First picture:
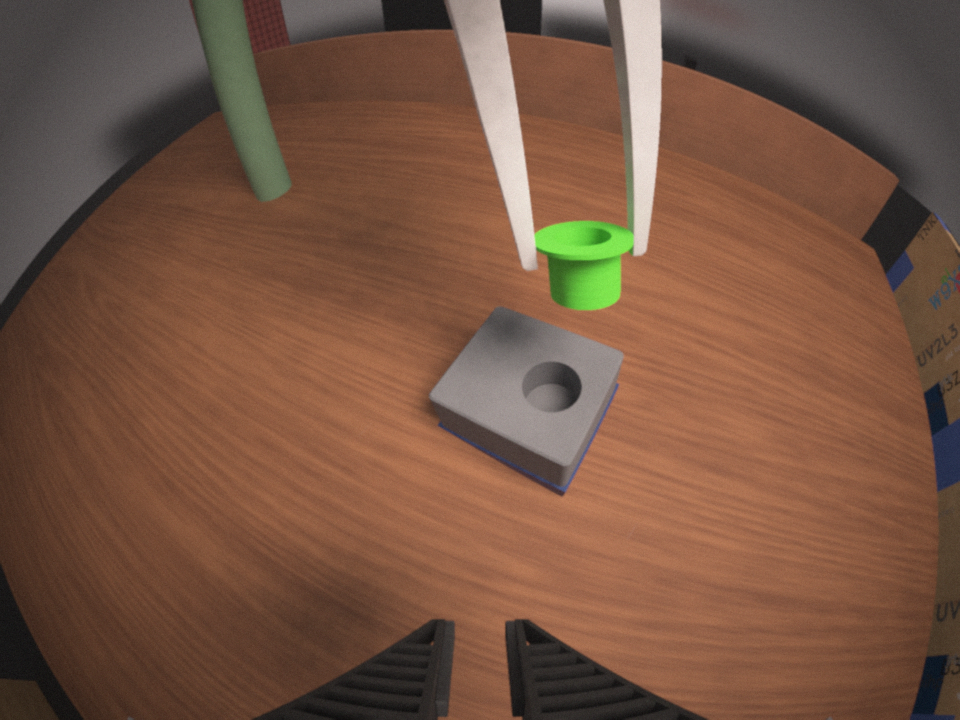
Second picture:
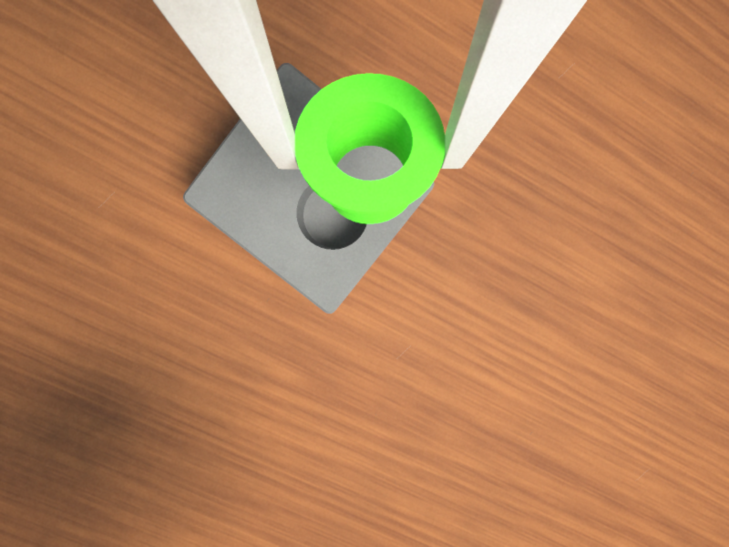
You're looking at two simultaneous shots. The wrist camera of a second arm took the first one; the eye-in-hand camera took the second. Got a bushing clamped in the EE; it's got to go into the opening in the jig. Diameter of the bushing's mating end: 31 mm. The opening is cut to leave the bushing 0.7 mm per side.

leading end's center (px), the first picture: (585, 292)
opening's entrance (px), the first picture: (551, 385)
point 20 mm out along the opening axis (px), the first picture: (552, 364)
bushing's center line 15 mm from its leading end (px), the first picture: (584, 261)
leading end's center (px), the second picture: (369, 178)
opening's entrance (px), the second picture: (332, 213)
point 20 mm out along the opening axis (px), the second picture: (328, 211)
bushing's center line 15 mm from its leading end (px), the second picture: (369, 158)
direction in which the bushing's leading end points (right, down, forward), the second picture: [0.01, 0.22, 0.98]
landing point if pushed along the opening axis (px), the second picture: (369, 193)
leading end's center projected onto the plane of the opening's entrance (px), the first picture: (577, 367)

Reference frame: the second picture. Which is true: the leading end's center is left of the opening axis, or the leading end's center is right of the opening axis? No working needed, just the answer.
right

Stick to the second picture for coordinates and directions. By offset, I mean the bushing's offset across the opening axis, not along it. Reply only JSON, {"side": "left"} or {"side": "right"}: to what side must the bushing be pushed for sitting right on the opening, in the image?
{"side": "left"}

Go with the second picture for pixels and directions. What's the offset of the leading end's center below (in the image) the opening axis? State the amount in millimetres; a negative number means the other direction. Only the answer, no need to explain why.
-8.9

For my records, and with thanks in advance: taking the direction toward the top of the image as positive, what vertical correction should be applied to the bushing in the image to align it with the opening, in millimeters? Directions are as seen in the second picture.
-8.9 mm

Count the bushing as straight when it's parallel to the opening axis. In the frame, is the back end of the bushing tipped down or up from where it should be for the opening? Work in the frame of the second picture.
up

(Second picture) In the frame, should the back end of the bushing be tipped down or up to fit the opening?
down

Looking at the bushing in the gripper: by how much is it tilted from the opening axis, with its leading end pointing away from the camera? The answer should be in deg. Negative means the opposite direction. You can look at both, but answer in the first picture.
-16

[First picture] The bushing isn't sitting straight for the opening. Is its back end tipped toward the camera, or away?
Away
